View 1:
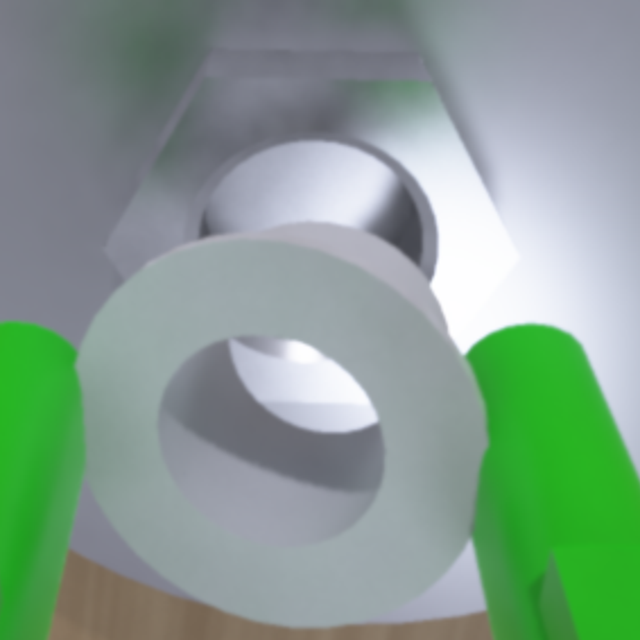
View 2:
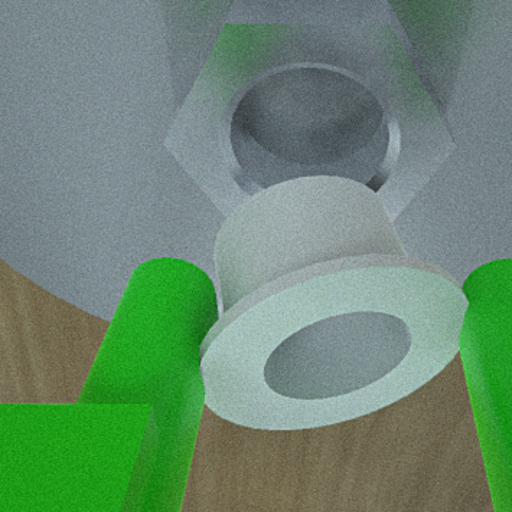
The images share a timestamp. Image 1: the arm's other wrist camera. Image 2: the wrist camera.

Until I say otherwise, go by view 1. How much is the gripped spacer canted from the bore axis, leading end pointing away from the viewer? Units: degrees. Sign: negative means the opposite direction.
9.1
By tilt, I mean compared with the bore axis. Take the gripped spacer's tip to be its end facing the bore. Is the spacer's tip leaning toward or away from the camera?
It's leaning away from the camera.
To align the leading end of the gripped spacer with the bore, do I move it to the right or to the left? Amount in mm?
left, 0.4 mm
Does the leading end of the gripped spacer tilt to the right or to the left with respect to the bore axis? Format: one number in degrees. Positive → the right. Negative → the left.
14.2
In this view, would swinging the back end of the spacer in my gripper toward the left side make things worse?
Yes
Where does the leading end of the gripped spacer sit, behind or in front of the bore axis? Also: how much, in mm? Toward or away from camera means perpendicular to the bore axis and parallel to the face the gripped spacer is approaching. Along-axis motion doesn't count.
in front, 1.8 mm
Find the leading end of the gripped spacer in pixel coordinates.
(320, 345)
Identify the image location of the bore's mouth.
(310, 253)
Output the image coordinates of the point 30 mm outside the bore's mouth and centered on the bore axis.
(319, 379)
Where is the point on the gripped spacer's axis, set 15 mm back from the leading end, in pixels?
(287, 407)
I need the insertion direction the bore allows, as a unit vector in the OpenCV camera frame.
[0.02, -0.43, 0.90]
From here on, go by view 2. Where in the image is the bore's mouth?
(309, 145)
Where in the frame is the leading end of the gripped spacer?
(303, 241)
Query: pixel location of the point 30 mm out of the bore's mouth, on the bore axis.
(303, 249)
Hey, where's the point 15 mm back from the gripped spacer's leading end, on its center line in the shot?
(326, 316)
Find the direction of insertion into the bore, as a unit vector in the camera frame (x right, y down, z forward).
[0.01, -0.61, 0.79]
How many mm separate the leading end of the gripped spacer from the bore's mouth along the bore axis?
26.0 mm
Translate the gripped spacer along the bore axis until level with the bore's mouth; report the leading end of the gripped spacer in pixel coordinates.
(308, 153)
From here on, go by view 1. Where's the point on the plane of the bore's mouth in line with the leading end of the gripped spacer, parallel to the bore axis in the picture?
(313, 241)
